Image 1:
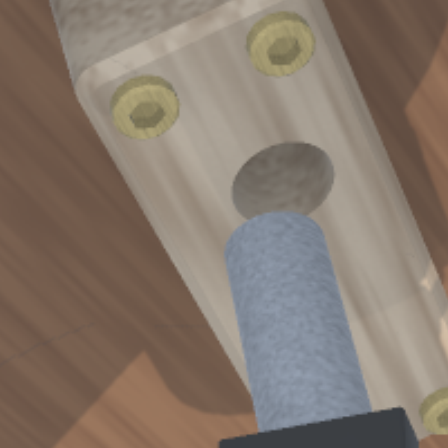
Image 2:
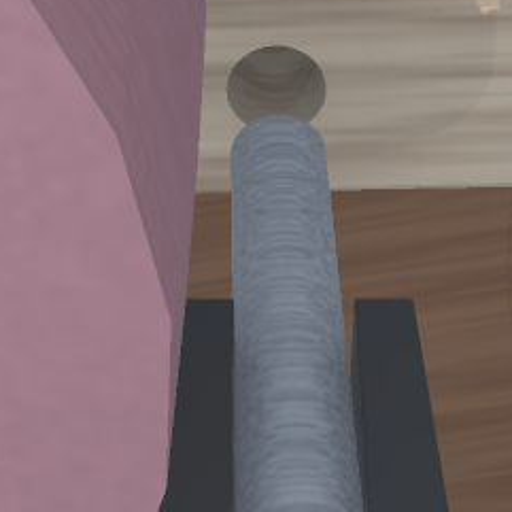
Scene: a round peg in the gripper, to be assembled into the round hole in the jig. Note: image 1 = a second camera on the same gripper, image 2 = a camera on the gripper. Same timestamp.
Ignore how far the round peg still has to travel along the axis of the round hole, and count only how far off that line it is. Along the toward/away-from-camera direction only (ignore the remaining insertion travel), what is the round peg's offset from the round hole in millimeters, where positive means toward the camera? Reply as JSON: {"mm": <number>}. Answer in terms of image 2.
{"mm": -3}
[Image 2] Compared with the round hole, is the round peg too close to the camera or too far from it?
Too far
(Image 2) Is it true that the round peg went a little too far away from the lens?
Yes
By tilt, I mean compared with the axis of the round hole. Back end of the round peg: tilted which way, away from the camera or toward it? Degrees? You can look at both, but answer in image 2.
Away from the camera, 6.5°
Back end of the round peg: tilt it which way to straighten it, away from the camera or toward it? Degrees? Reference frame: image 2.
Toward the camera, 6.5°
